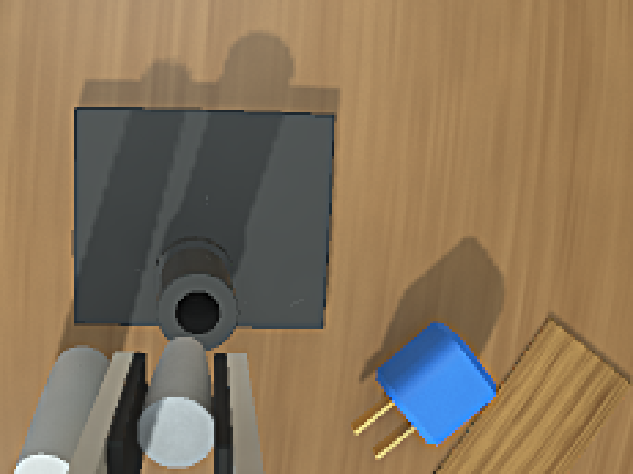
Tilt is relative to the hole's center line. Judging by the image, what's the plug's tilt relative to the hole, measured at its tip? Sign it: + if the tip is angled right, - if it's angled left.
2°

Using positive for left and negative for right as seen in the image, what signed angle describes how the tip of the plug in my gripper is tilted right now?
-2°

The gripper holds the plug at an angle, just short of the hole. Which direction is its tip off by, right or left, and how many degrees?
Right, 2 degrees

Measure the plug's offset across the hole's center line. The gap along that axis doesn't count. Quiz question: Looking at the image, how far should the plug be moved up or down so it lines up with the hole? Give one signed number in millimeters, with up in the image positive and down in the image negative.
-3.2 mm

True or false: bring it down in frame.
True

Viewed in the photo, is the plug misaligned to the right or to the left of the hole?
Left

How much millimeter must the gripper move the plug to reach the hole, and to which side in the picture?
3.8 mm to the right
